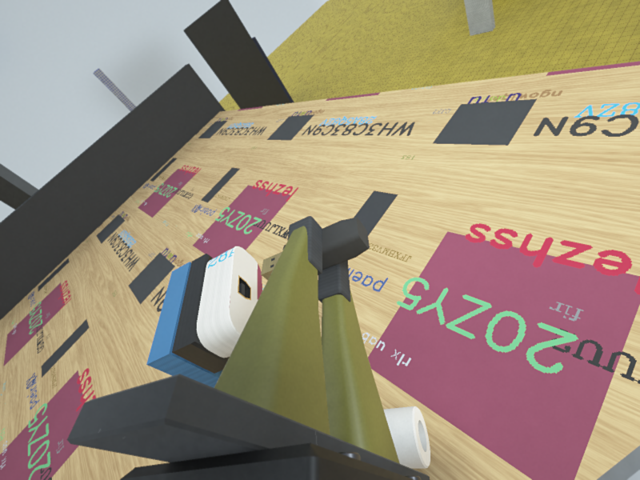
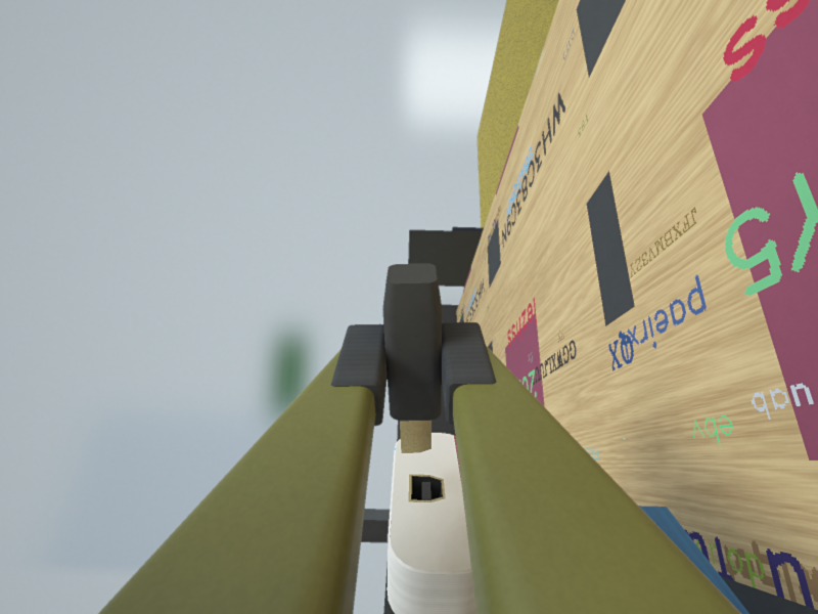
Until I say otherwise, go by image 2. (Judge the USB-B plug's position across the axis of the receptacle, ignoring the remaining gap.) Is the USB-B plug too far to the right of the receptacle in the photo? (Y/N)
N

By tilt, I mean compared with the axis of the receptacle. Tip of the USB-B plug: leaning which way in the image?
Right

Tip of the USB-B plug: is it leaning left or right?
Right.

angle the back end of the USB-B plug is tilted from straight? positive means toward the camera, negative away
+10°

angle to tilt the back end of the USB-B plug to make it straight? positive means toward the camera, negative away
-10°
